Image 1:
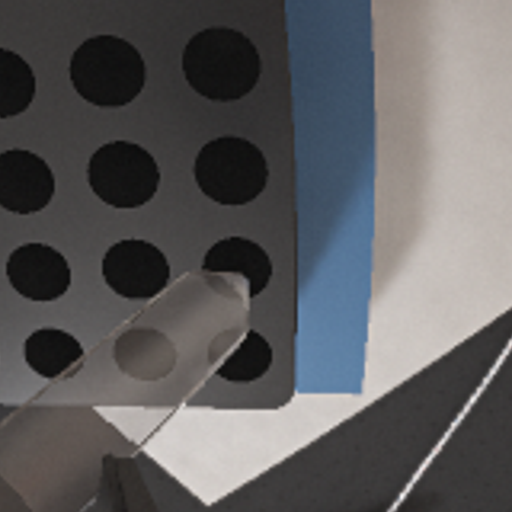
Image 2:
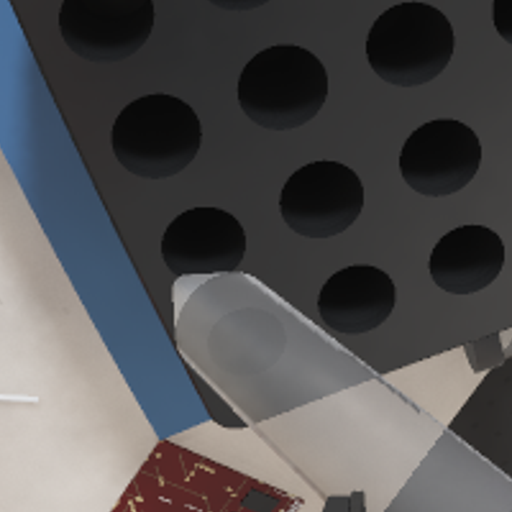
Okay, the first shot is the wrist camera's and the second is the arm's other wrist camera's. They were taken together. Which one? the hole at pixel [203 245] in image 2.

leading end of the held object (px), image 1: [238, 282]
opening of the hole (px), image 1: [231, 171]
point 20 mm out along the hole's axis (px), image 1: [229, 201]
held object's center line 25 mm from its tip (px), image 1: [188, 330]
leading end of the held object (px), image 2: [184, 286]
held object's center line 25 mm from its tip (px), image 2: [248, 344]
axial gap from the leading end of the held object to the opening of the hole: 38 mm
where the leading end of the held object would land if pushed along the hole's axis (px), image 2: [176, 203]
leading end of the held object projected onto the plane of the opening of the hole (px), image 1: [240, 214]
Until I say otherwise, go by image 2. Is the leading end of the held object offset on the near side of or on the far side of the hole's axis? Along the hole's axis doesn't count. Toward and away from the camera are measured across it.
near side
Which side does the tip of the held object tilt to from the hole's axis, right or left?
left
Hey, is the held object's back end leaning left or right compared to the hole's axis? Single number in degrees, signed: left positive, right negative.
-22
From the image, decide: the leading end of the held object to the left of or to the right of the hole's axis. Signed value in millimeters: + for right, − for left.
-5
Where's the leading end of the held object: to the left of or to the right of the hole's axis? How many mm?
5 mm left
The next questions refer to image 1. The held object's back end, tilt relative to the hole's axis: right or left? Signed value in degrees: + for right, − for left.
-22
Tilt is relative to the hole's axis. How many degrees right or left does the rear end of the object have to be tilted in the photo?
22° right.
